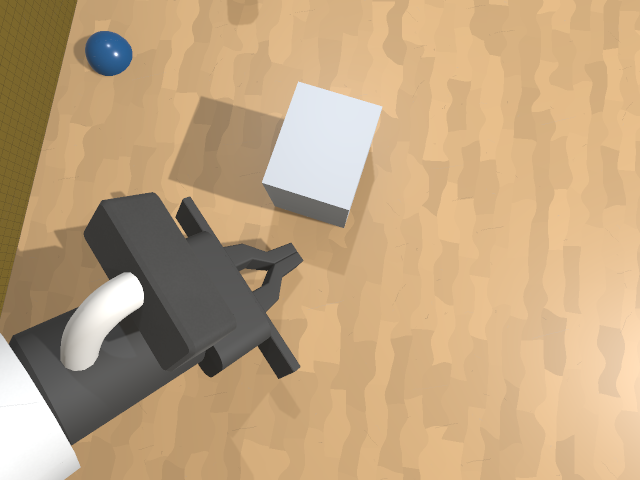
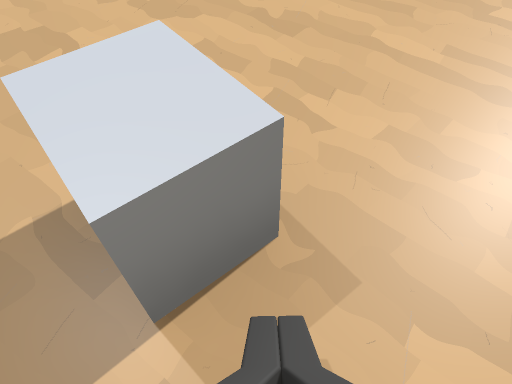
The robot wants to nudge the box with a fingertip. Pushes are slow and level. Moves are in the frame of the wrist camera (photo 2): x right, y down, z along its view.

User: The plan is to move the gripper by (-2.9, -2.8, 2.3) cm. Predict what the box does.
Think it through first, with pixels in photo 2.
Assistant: The push goes from (277, 336) to (195, 235).
In photo 2, it goes mostly up.
The center of mass is at (156, 166). Projected to the push's height, it's at (166, 196).
The push's line passes through the center of mass.
Pushing up, through the center of mass, slides it with almost no turn.
Answer: It slides along with almost no turn.
